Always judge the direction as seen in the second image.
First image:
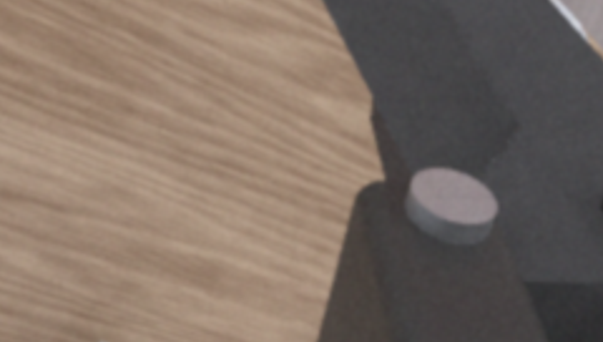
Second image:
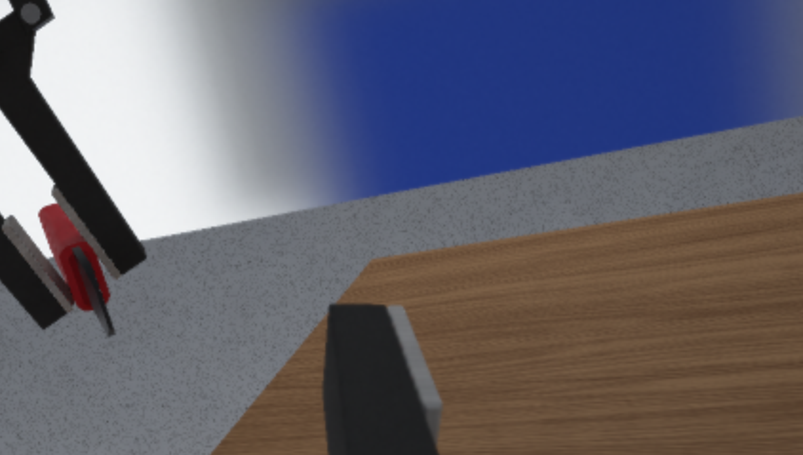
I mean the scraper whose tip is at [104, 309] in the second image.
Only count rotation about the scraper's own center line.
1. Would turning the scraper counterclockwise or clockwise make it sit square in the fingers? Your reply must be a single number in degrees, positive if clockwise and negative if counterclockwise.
-18
